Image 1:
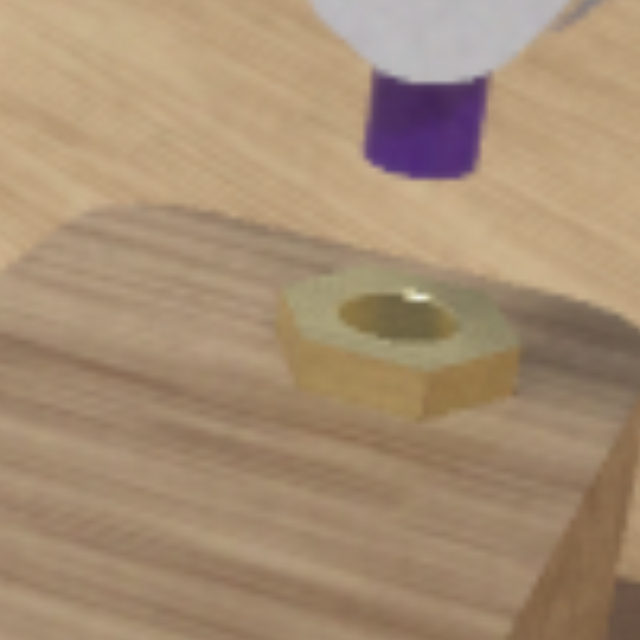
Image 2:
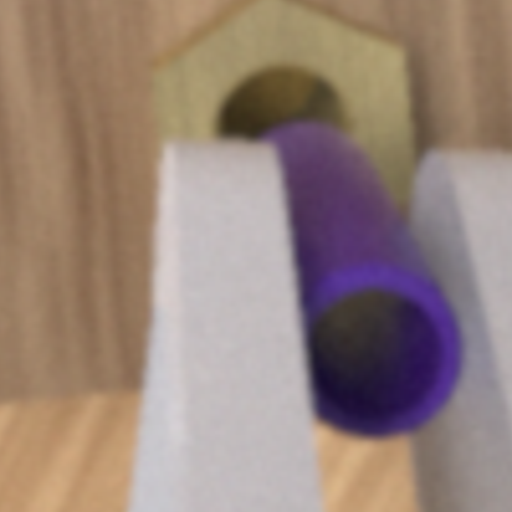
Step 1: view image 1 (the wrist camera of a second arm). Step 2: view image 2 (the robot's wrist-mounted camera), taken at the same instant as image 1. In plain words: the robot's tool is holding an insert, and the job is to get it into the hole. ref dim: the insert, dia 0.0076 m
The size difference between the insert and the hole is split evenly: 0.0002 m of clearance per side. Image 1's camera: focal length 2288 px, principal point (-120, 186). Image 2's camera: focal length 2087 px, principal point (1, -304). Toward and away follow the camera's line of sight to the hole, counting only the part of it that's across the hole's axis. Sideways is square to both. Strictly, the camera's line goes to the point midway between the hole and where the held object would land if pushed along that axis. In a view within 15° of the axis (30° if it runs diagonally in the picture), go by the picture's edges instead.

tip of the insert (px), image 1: (419, 159)
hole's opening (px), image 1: (398, 315)
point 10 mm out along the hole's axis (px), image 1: (417, 179)
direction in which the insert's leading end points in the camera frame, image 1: [-0.04, 0.93, 0.38]
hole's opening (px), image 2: (285, 135)
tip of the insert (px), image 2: (307, 192)
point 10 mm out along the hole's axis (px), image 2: (306, 184)
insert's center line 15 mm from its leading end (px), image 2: (347, 289)
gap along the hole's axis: 12 mm
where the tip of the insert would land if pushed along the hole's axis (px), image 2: (283, 134)
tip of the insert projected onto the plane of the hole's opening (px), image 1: (397, 315)
